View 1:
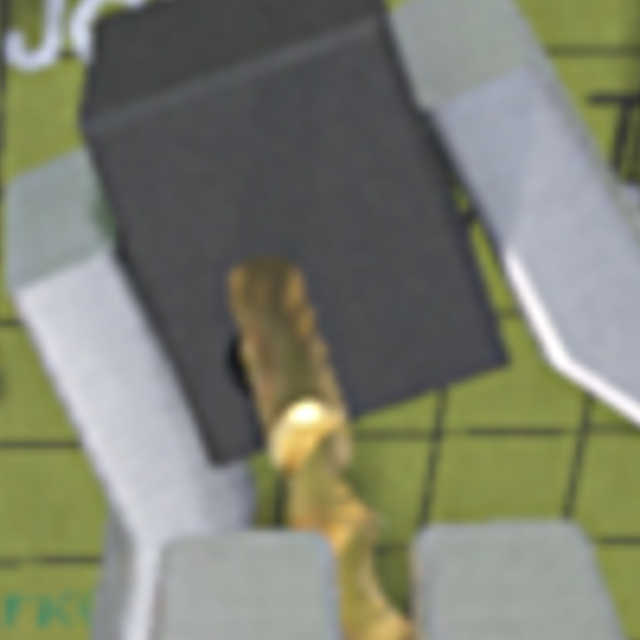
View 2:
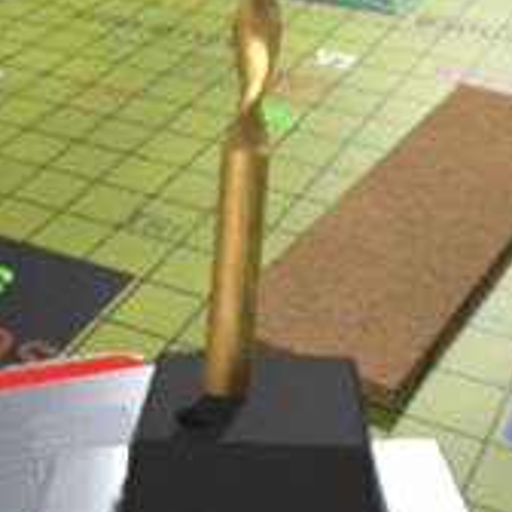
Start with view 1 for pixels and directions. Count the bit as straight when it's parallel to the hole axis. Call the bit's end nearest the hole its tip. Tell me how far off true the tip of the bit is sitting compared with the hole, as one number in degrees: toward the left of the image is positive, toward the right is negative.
5°

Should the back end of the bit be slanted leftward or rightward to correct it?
It should be slanted leftward.

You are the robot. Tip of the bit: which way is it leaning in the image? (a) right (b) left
b

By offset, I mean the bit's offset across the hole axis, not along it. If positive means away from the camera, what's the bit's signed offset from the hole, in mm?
-6 mm
